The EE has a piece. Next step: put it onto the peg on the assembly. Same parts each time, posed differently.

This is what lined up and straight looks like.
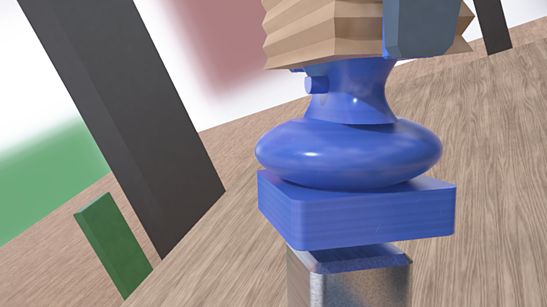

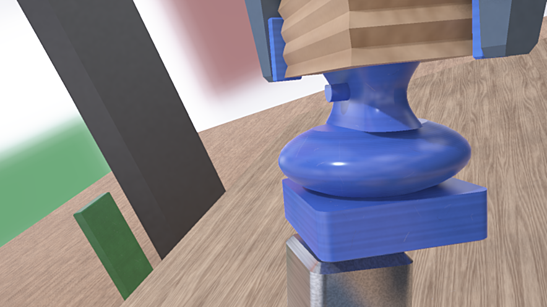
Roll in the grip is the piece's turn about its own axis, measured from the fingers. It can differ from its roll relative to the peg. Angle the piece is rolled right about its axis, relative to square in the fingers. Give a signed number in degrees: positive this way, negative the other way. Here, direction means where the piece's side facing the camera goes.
-25
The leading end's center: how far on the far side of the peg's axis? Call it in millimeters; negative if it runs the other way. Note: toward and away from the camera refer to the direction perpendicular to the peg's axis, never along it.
0.0
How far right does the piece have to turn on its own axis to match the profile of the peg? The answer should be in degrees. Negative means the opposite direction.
3

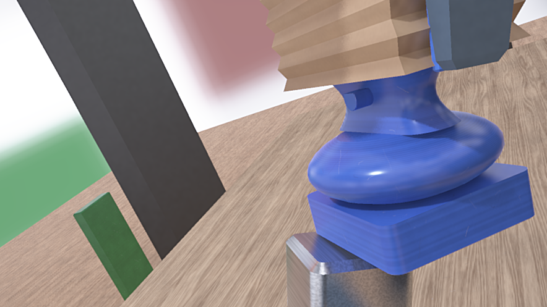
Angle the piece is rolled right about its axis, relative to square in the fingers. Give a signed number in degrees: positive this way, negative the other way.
7
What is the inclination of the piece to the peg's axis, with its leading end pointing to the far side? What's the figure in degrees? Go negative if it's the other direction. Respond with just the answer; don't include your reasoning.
5
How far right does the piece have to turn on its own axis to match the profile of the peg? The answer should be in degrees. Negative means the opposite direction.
-6

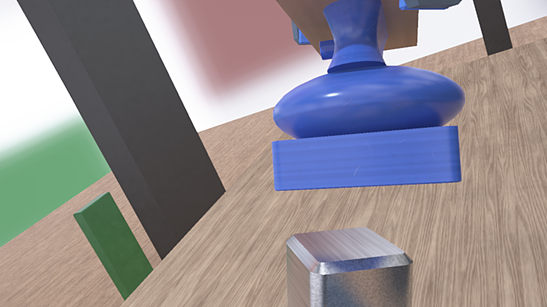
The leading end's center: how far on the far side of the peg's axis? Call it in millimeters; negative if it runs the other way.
-2.1
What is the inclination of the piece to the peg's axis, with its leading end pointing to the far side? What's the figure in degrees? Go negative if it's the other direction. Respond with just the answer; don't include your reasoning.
-11
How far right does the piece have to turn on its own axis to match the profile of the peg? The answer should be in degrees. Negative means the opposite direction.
31

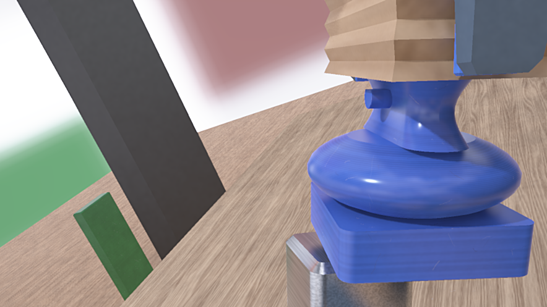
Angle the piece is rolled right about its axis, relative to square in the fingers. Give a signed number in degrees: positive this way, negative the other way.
0
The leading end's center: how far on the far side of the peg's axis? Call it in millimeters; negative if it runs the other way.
-5.7
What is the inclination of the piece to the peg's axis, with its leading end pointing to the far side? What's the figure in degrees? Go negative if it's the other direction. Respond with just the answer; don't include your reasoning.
3
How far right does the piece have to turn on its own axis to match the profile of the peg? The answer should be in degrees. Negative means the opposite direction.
10
